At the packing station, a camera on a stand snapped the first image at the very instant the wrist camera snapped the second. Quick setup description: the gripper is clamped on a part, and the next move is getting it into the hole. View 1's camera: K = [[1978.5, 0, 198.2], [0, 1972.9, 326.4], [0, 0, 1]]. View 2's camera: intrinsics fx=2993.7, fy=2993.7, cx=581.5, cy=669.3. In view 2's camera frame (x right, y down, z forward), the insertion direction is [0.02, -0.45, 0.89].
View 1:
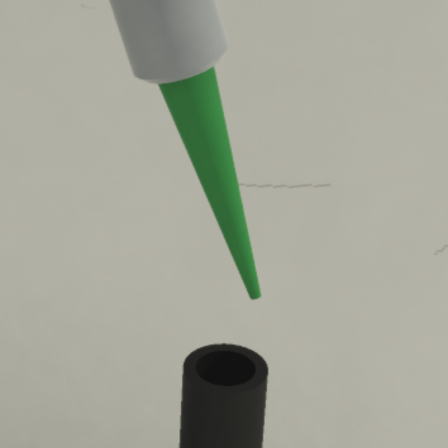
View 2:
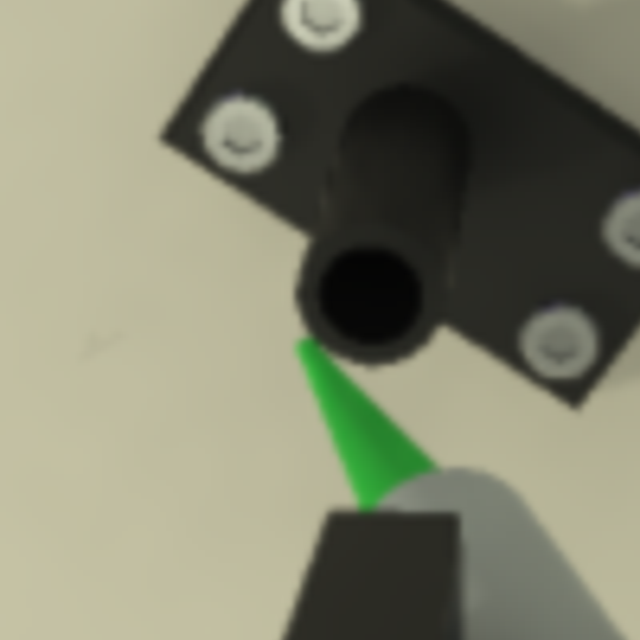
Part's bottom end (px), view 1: (255, 296)
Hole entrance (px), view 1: (225, 368)
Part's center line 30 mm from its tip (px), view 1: (187, 79)
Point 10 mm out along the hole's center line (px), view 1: (229, 305)
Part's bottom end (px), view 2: (305, 346)
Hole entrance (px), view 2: (370, 295)
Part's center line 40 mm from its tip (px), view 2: (480, 611)
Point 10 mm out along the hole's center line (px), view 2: (359, 344)
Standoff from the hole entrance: 12.5 mm
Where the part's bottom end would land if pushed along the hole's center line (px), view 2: (323, 285)
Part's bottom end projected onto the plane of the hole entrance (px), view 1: (250, 376)
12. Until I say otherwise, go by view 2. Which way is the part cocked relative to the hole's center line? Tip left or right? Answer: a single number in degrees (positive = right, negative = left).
-21
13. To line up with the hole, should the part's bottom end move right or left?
Right
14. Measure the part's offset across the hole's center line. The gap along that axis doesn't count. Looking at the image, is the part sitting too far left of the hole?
Yes
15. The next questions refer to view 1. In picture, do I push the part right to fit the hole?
No
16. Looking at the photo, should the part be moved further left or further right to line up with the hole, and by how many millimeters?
Further left, 3.2 mm
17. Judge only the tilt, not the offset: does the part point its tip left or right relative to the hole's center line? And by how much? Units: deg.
Right, 19°
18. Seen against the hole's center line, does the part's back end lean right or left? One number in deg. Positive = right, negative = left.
-19
